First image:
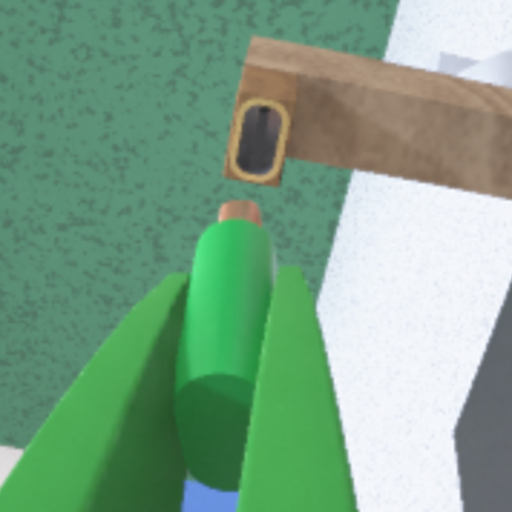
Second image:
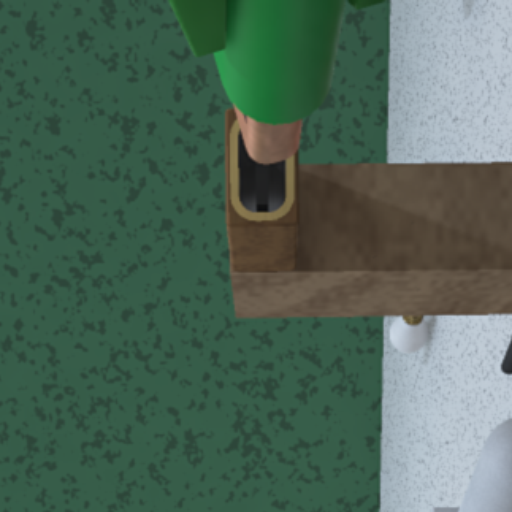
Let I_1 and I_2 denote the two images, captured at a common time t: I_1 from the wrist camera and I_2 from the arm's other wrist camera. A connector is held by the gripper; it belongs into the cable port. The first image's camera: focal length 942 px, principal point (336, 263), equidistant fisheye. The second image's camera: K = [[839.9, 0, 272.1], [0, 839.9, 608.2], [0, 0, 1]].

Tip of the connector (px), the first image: (243, 236)
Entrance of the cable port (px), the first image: (258, 140)
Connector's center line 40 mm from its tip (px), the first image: (228, 392)
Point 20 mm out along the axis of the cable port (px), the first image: (250, 186)
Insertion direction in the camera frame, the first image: [-0.01, -0.47, 0.88]
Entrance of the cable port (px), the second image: (262, 166)
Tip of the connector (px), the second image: (262, 108)
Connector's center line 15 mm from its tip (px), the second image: (266, 13)
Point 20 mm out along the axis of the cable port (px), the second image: (259, 75)
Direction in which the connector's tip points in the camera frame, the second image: [-0.04, 0.00, 1.00]
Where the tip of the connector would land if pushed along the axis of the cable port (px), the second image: (264, 211)
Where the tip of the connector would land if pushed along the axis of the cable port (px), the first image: (254, 174)
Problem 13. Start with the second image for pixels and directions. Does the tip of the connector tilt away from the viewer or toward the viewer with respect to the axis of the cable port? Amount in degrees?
0°
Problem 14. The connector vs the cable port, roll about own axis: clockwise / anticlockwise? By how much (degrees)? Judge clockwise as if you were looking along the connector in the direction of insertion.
Anticlockwise, 16°
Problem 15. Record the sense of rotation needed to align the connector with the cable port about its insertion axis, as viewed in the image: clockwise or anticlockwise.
clockwise
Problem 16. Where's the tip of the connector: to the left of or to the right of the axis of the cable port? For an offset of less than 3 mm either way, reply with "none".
none
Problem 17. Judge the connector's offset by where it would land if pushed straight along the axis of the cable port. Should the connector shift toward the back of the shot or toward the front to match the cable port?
Toward the back
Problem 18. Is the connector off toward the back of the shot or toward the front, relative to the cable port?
Toward the front
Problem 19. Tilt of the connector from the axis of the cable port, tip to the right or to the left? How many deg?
Left, 2°
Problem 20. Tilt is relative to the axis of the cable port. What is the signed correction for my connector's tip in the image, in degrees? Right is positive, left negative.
2°
